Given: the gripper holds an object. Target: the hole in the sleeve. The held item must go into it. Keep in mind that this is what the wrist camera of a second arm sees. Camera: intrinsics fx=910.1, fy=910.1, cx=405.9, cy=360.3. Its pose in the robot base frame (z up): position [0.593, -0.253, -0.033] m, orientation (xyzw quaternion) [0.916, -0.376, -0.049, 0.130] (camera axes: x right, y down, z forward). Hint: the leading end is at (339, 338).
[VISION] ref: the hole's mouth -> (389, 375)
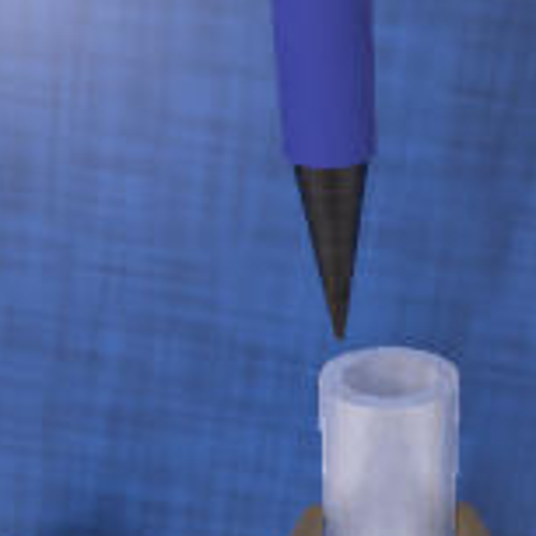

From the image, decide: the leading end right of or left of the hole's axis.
left
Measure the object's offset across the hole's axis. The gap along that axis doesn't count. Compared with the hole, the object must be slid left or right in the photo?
Right
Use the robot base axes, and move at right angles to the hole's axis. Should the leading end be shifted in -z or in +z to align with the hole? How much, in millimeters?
+z, 6 mm
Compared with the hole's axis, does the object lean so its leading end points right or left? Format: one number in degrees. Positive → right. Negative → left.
1
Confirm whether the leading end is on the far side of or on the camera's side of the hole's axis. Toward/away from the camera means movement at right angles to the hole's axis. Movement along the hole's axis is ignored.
far side
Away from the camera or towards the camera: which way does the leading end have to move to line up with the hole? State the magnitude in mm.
towards, 6 mm
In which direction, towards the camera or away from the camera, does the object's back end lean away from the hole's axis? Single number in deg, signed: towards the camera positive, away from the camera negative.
8
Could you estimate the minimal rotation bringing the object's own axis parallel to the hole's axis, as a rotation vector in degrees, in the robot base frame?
[-5, 6, -1]
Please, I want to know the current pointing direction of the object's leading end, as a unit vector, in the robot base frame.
[-0.67, -0.69, -0.29]
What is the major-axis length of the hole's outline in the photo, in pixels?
94 px
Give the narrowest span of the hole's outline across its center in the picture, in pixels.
41 px
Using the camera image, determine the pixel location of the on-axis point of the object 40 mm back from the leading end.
(323, 33)
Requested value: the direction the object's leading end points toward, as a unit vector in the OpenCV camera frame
[0.01, 0.84, 0.54]
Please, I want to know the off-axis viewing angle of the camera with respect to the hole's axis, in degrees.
64°
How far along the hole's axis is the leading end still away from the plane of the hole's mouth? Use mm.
3 mm
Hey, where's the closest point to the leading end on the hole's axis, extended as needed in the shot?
(389, 356)
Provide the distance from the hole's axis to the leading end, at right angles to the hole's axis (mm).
9 mm
